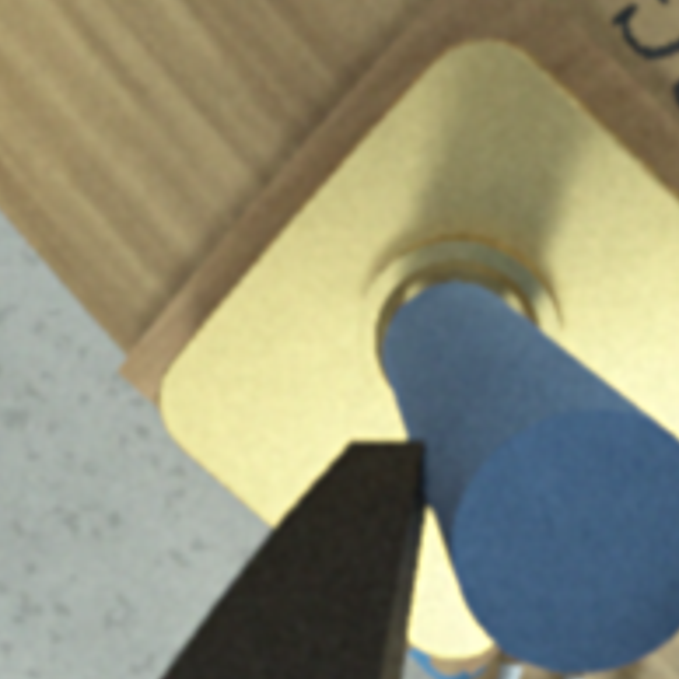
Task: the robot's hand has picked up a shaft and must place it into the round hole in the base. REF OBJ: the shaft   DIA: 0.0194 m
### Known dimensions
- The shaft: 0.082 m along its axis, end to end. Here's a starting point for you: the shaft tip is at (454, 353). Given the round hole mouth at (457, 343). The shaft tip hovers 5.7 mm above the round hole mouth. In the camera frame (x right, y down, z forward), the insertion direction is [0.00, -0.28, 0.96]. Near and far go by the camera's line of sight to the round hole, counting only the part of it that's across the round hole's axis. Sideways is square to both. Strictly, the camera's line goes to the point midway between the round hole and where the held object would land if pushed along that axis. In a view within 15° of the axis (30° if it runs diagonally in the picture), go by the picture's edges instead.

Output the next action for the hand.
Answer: Tilt the shaft's tail end 9.4° left and 9.7° away from the camera, pivoting on its tip. Then push it straight in.
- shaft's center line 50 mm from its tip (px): (515, 439)
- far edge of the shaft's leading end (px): (431, 420)
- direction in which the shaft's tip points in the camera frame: [-0.21, -0.19, 0.96]
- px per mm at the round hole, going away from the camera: 7.0
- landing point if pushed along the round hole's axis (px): (458, 343)
